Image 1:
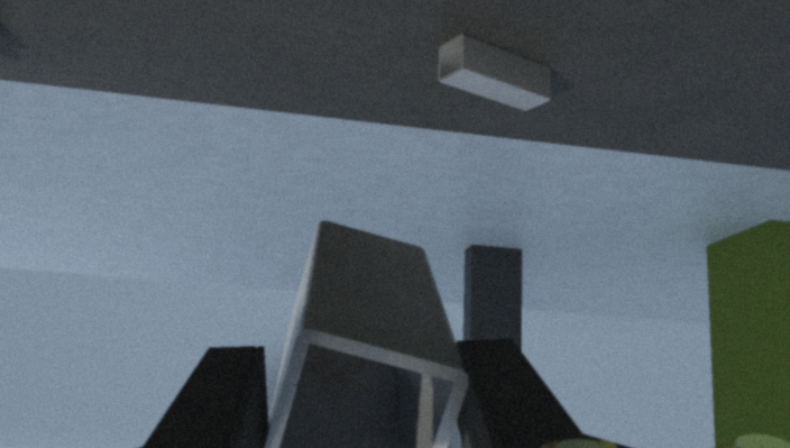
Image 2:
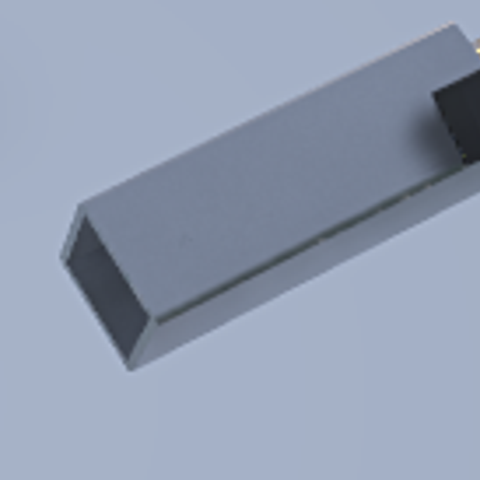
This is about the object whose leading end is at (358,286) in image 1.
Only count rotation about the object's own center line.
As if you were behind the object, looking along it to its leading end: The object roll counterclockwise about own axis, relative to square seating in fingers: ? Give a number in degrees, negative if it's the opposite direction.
-18
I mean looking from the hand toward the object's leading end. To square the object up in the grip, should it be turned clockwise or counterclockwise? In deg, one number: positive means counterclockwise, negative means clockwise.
18
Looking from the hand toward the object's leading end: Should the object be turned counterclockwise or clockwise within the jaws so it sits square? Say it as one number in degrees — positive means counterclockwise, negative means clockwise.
18
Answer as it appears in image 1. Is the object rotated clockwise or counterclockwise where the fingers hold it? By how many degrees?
clockwise, 18°
